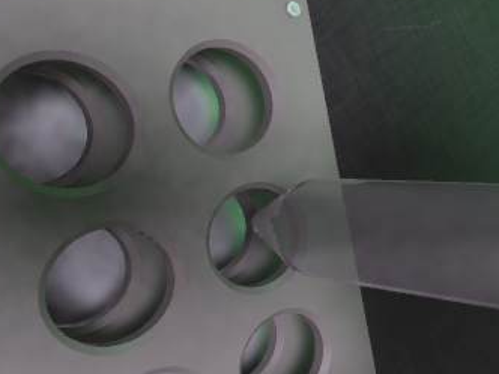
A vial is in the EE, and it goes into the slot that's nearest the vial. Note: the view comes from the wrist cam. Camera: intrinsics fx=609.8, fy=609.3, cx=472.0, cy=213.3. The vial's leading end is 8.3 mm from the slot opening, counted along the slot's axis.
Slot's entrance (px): [260, 238]
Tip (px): [261, 222]
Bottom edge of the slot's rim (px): [252, 288]
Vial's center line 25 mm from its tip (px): [331, 228]
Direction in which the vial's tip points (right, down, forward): [-0.82, -0.05, 0.57]
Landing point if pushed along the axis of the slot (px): [243, 219]
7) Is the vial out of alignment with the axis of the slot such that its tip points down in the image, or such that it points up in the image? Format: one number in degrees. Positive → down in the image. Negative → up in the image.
+1
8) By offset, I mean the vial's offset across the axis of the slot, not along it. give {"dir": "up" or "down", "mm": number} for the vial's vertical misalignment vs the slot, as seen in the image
{"dir": "up", "mm": 4.1}
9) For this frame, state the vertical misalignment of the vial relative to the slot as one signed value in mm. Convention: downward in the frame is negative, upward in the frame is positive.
+4.1 mm
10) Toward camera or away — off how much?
5.8 mm toward the camera.
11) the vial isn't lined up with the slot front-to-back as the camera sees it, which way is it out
forward, toward the camera
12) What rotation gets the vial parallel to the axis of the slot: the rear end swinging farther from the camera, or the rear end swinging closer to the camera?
Closer
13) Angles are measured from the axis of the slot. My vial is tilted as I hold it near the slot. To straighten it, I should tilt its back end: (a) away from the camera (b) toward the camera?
b
